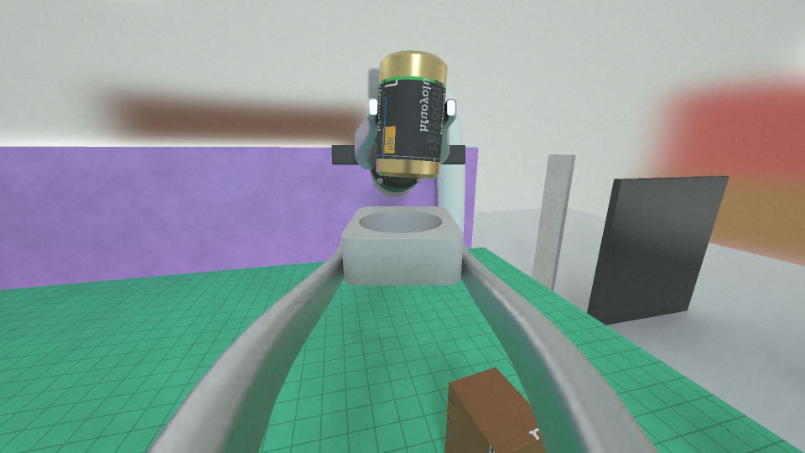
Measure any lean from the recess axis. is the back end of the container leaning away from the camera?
yes
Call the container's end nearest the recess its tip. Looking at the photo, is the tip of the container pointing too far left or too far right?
It's pointing too far left.
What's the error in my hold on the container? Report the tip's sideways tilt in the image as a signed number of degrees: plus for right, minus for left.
-3°
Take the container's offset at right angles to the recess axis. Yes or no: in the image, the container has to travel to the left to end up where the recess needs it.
Yes
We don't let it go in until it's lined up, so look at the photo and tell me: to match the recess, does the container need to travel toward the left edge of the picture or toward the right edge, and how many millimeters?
Toward the left edge, 3.1 mm
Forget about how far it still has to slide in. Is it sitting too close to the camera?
No
